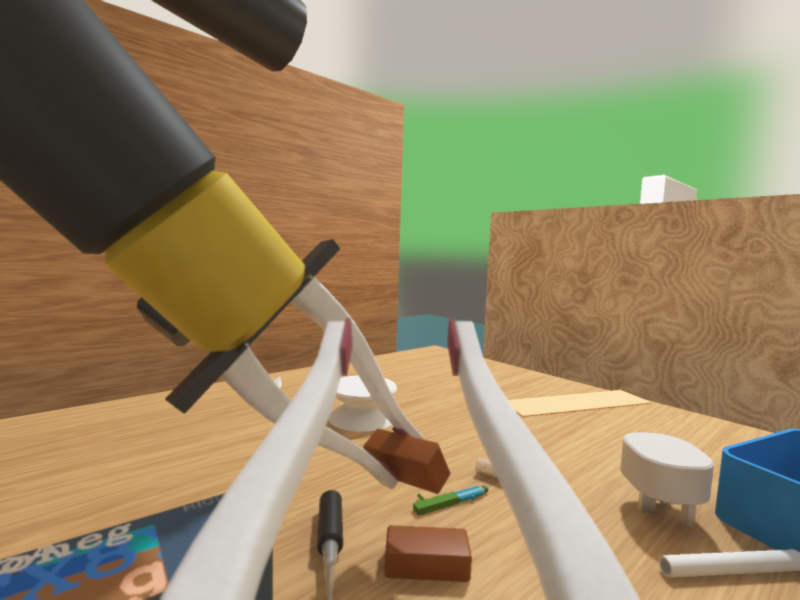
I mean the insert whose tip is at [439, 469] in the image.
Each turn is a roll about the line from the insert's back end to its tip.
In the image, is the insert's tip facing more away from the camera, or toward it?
Toward
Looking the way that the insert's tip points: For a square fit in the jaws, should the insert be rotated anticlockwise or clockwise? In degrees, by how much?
14° clockwise
